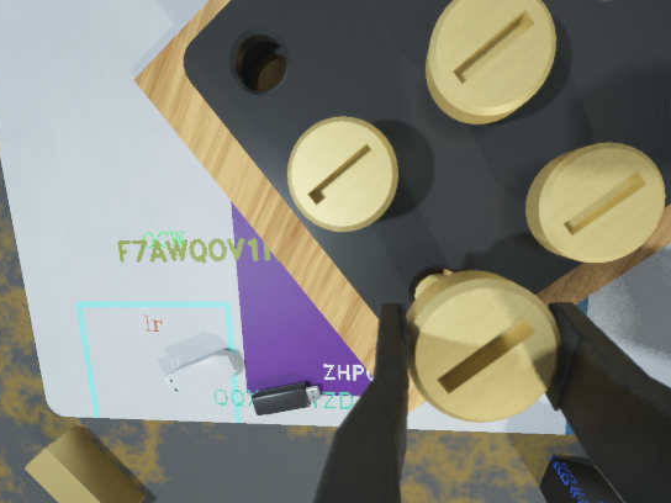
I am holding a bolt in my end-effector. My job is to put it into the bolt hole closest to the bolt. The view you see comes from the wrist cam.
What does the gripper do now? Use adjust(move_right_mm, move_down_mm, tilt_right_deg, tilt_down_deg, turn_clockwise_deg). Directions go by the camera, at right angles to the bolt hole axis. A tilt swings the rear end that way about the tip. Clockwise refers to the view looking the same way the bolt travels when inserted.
adjust(0.1, -0.4, -3, 1, 0)
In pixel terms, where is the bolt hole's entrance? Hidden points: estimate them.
[438, 293]
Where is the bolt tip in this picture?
[438, 296]
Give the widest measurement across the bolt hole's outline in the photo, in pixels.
51
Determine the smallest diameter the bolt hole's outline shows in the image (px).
49
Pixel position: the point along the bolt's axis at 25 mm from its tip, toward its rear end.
[450, 311]
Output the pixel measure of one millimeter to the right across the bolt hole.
2.4
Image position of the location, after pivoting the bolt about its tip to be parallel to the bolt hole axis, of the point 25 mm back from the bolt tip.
[446, 312]
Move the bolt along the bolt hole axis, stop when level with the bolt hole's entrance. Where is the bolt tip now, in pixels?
[437, 294]
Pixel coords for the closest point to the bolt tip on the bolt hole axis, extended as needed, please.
[438, 295]
